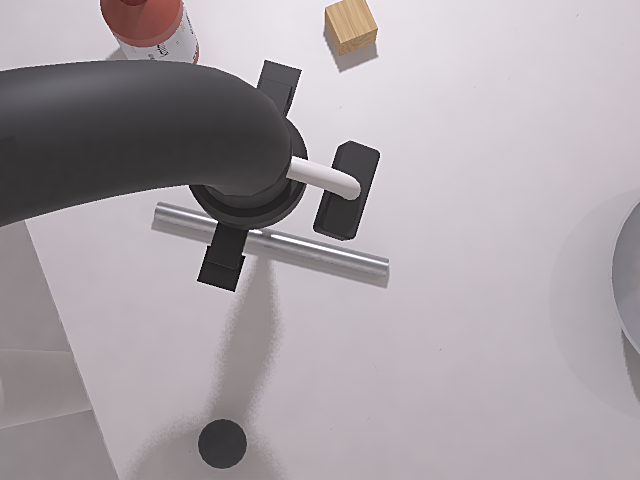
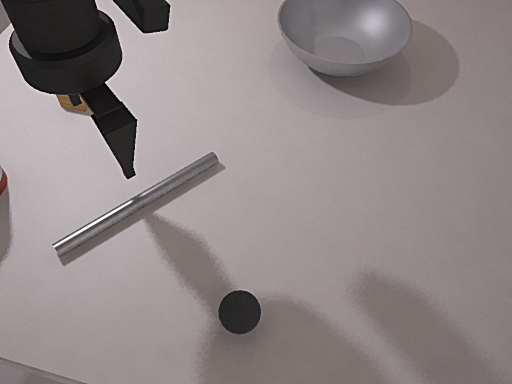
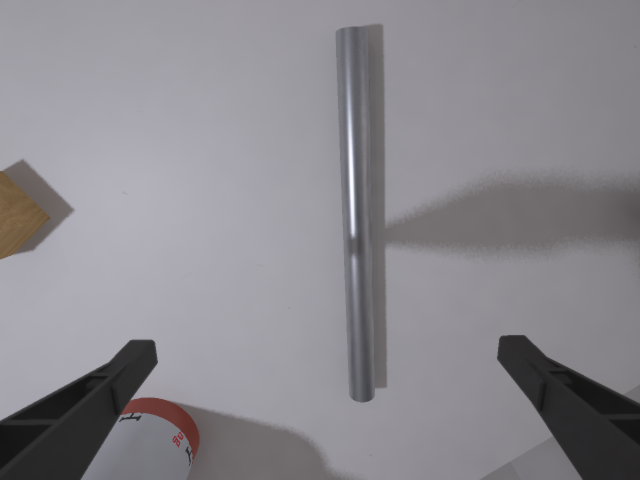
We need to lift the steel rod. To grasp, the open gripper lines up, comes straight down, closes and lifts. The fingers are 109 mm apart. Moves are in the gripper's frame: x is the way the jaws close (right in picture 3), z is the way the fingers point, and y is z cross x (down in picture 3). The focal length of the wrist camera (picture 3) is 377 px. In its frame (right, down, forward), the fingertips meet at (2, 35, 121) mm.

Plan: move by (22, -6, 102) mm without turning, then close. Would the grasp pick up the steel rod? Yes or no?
Yes

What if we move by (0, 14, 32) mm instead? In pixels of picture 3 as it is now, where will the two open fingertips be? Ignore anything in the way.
(194, 339) and (458, 336)

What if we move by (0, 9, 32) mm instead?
(193, 330) and (459, 326)

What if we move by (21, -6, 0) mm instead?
(221, 333) and (568, 329)

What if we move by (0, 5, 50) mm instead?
(204, 301) and (446, 298)

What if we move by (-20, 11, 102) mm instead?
(199, 275) and (384, 272)

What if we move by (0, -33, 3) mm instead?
(147, 252) and (504, 247)
